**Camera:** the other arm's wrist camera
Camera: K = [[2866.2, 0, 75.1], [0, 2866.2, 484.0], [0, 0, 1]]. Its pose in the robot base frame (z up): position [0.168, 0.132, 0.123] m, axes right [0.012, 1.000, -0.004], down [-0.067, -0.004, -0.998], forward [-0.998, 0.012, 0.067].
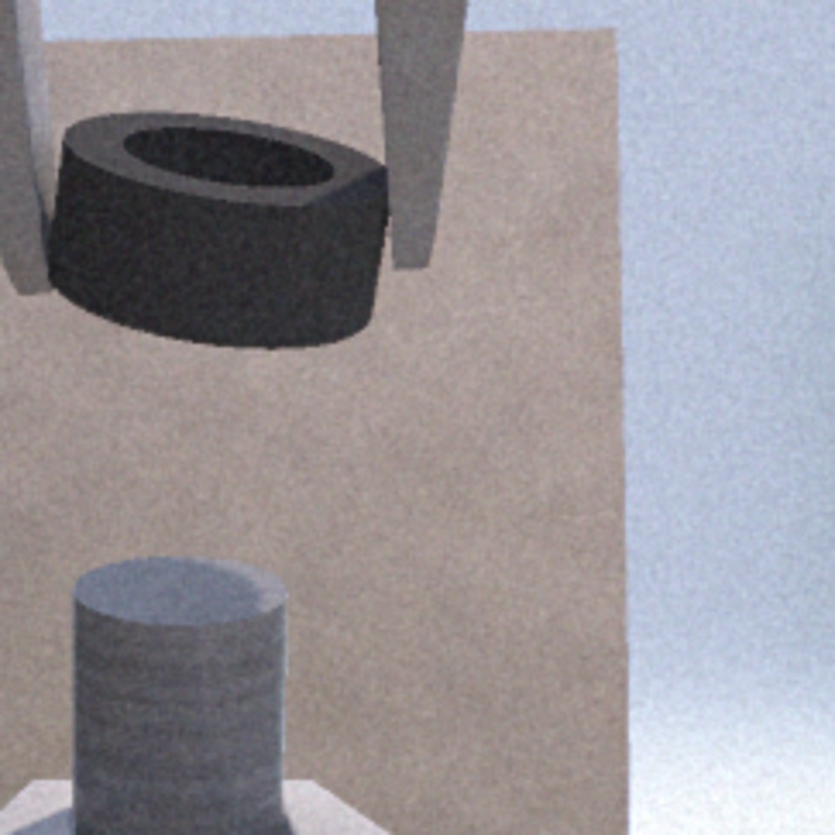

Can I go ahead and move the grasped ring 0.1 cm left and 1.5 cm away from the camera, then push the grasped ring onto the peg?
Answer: No. That move goes the wrong way. Tilt the grasped ring's back end 7° left and 4° away from the camera, pivoting on its leading end. Move the grasped ring 0.1 cm left and 1.5 cm toward the camera. Then guide it straight on.
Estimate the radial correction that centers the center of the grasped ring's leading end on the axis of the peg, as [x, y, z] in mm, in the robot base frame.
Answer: [13.7, -2.0, -5.1]
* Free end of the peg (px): [180, 589]
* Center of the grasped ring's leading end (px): [208, 296]
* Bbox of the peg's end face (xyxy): [74, 556, 287, 625]
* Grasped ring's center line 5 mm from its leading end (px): [221, 204]
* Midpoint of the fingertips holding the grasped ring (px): [224, 268]
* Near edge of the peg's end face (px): [179, 625]
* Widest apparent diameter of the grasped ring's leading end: 327 px
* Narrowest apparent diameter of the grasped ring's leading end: 95 px
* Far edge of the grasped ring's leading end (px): [209, 250]
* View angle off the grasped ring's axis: 73°
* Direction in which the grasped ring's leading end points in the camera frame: [-0.12, 0.93, 0.36]
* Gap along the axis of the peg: 1.1 cm
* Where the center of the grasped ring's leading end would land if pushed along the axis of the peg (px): [205, 501]
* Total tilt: 8°
